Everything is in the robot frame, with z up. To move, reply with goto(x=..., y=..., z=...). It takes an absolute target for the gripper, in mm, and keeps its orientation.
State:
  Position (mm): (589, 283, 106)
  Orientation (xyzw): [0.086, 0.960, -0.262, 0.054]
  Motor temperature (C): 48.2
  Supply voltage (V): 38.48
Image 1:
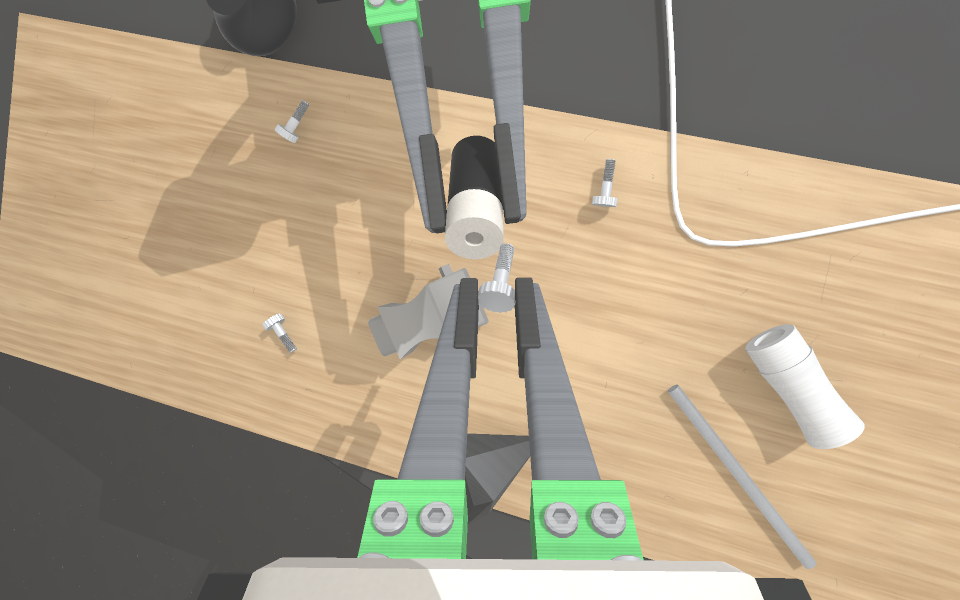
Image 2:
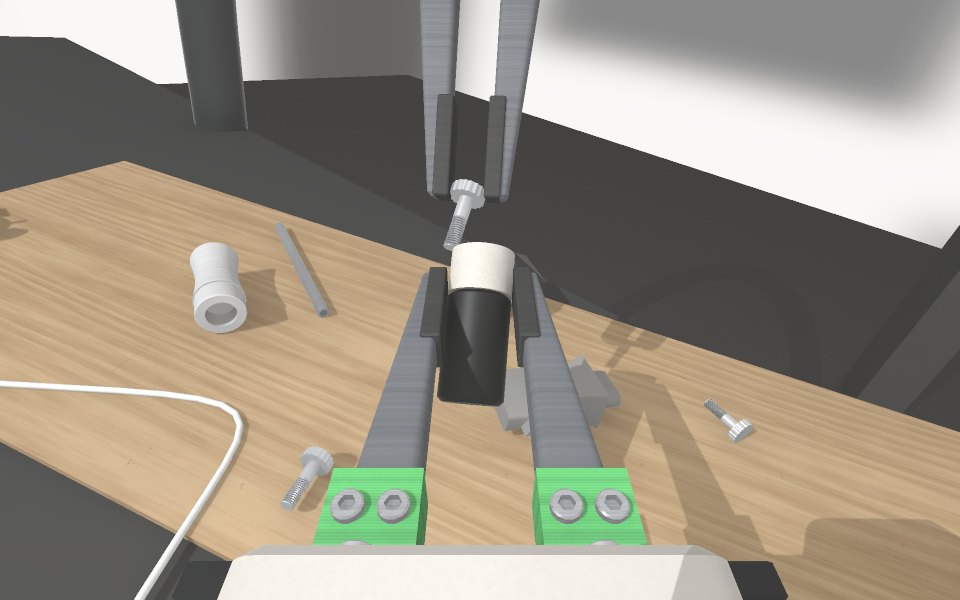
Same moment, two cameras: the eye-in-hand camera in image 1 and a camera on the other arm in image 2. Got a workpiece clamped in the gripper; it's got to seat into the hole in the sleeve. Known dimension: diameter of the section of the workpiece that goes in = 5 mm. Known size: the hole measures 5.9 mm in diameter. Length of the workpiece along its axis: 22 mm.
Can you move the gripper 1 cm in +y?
goto(x=589, y=293, z=106)
